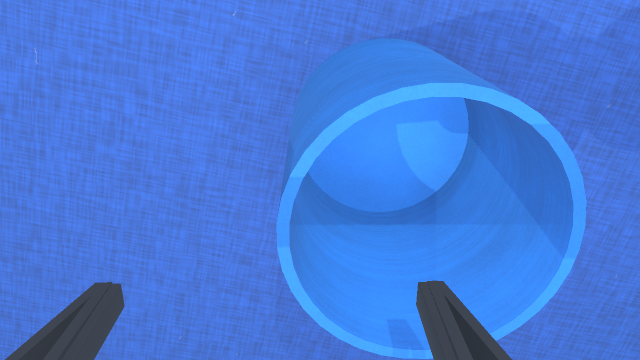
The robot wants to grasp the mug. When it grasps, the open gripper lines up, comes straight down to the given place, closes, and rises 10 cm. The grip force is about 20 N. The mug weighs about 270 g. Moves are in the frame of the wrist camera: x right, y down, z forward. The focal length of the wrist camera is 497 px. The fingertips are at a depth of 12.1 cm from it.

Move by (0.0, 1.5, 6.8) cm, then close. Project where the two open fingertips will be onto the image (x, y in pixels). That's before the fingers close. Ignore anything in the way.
(195, 294) and (383, 293)

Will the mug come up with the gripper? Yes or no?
No

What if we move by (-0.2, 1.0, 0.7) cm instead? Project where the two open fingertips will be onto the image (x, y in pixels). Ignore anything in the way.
(127, 326) and (404, 324)

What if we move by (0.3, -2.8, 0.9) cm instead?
(148, 178) and (420, 177)

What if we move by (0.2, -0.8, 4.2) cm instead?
(180, 238) and (397, 238)

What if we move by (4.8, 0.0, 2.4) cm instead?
(323, 274) and (565, 273)

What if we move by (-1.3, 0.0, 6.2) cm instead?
(156, 255) and (349, 254)

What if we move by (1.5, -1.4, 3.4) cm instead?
(215, 224) and (442, 224)

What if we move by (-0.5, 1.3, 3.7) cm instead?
(154, 307) and (378, 306)
